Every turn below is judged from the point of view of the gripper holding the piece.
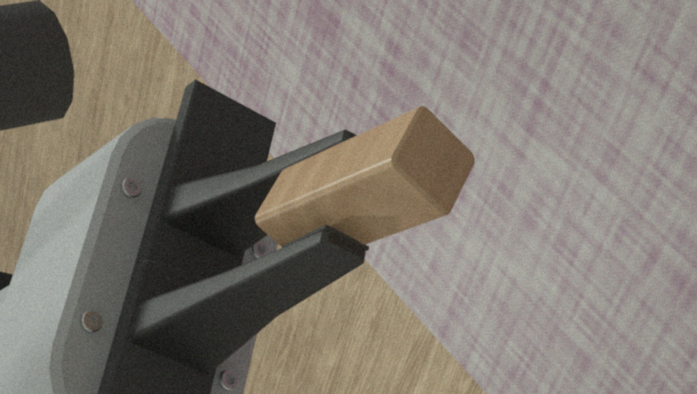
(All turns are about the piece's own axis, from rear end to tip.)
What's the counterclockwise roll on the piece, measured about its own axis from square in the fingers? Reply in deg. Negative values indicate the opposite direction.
16

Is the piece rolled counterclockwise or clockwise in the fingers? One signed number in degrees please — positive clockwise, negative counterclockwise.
-16
